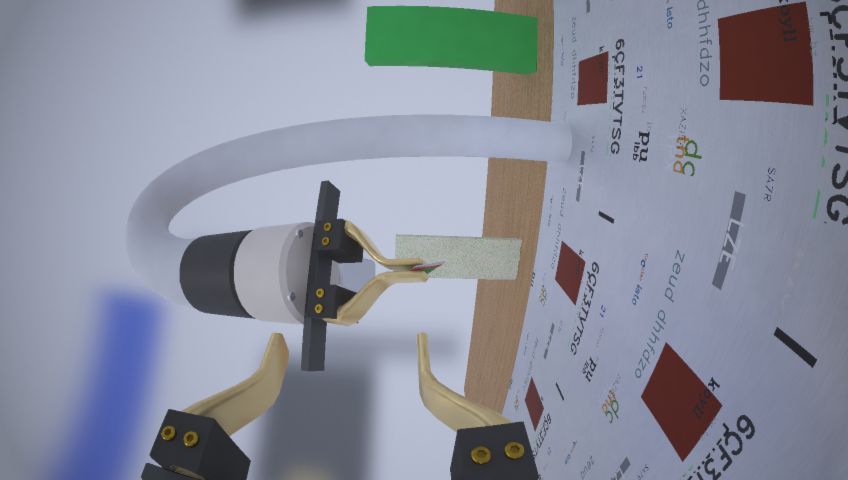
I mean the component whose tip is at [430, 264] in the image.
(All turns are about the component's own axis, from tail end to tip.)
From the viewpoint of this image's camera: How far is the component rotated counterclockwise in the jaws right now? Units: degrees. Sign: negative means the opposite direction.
14
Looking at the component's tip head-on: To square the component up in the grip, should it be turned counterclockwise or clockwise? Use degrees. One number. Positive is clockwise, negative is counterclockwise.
14
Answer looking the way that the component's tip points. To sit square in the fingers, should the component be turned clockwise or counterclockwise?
Counterclockwise
